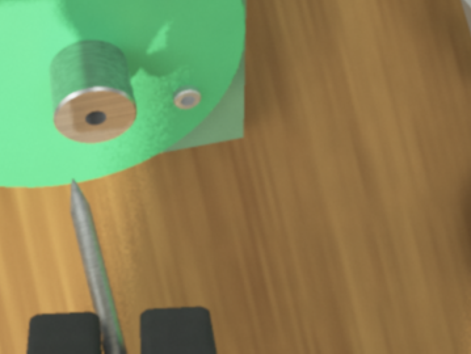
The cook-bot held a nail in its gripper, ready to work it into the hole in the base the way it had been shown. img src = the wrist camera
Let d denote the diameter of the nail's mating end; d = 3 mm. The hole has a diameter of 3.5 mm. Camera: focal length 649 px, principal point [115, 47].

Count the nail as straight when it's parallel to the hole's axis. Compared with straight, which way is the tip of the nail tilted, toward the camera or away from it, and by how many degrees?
Toward the camera, 16°
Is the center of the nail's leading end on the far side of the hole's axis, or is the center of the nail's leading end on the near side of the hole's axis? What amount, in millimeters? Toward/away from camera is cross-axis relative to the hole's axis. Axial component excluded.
2 mm to the near side
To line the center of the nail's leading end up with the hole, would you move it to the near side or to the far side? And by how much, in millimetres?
2 mm to the far side
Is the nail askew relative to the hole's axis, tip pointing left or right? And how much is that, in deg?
7° left
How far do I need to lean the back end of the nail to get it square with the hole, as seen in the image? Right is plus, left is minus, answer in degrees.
-7°
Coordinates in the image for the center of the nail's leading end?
[72, 178]
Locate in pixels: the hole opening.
[95, 118]
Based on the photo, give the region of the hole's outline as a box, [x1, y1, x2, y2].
[85, 110, 106, 125]
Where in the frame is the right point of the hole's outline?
[106, 116]
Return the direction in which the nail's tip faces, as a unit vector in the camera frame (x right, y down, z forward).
[-0.26, -0.83, 0.49]
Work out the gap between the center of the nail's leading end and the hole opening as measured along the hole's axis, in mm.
13
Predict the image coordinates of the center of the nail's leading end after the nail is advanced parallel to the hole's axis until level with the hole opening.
[66, 114]
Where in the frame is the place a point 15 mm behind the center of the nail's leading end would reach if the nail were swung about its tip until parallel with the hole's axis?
[82, 273]
